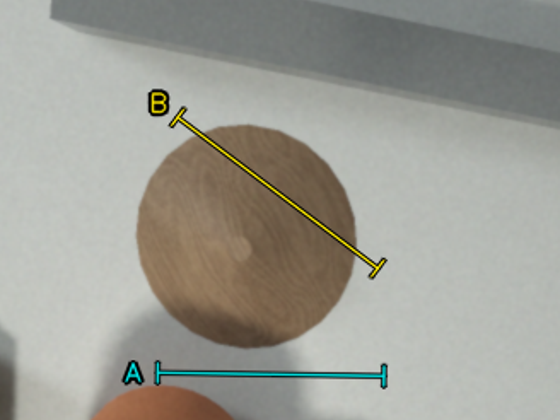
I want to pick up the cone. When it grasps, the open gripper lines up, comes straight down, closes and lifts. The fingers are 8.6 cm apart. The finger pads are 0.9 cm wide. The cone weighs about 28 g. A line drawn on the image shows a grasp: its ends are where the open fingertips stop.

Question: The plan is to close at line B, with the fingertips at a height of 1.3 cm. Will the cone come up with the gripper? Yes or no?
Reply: No
